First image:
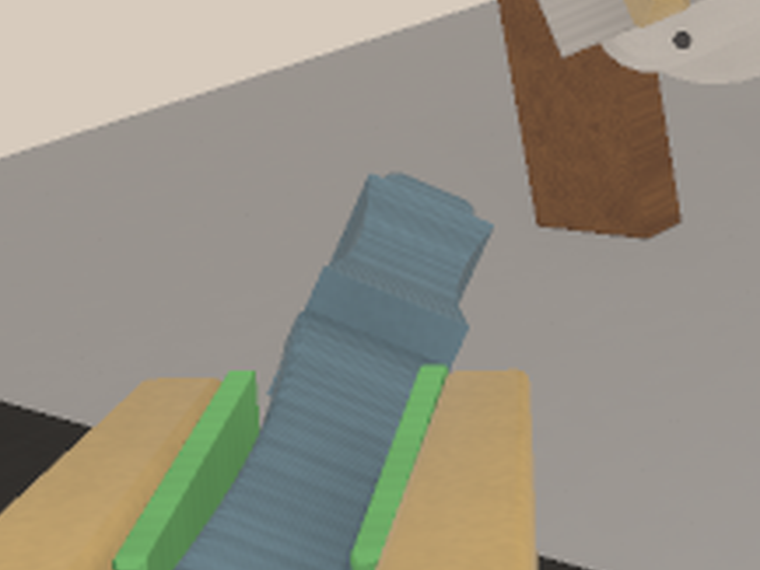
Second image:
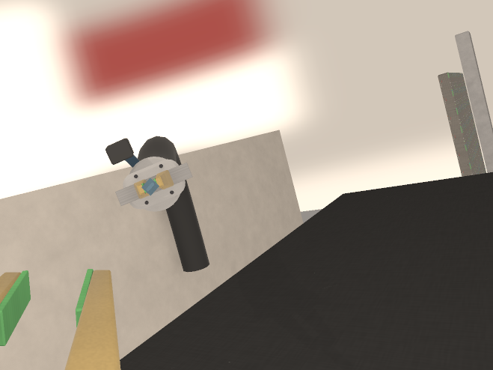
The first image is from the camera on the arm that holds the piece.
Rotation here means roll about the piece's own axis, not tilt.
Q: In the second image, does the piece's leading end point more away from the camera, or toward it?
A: toward
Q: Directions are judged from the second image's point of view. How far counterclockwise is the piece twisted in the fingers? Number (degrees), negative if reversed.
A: 26
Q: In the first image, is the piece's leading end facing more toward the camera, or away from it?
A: away
